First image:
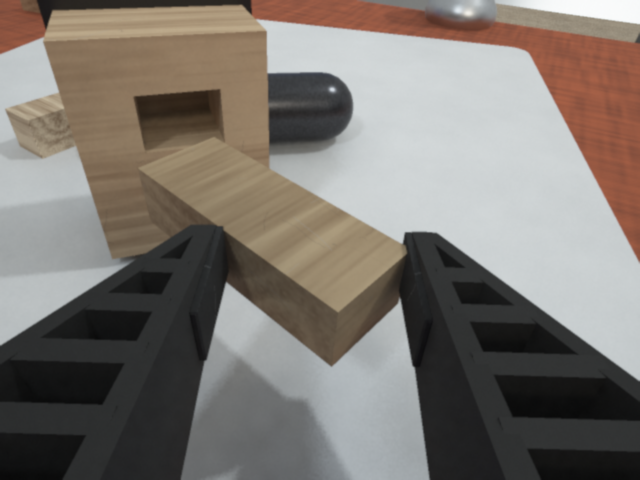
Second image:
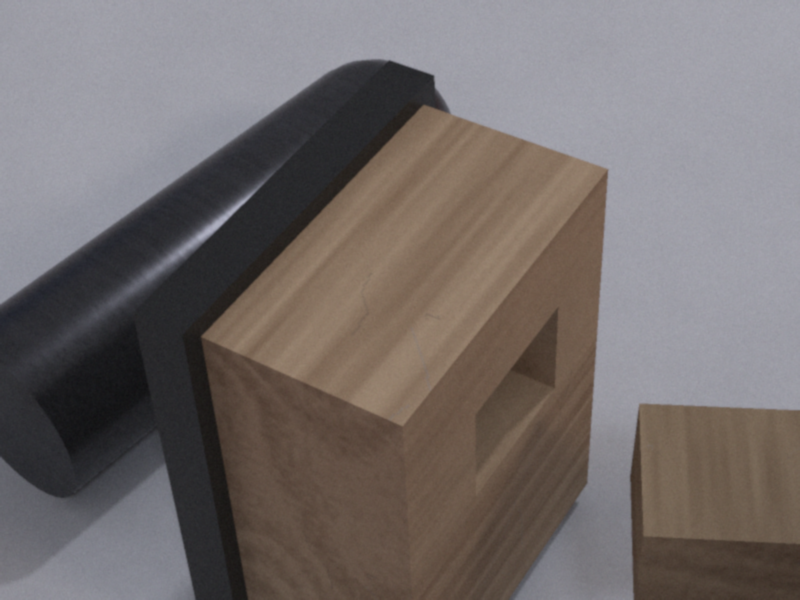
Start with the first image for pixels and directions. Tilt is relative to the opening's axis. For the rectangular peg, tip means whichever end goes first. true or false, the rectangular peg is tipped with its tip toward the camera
true
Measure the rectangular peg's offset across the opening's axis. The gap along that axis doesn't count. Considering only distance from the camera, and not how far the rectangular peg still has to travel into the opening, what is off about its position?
It is too far from the camera
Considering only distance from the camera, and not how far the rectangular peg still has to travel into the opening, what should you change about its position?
Move it closer to the camera
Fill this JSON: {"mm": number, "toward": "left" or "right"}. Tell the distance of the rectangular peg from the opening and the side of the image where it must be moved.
{"mm": 3.7, "toward": "right"}
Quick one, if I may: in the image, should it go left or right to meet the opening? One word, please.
right
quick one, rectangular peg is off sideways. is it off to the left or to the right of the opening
to the left
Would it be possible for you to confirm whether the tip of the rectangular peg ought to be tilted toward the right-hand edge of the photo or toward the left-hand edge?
It ought to be tilted toward the right-hand edge.
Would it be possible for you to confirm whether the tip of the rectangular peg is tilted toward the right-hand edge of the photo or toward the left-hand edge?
It is tilted toward the left-hand edge.
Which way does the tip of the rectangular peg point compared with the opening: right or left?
Left
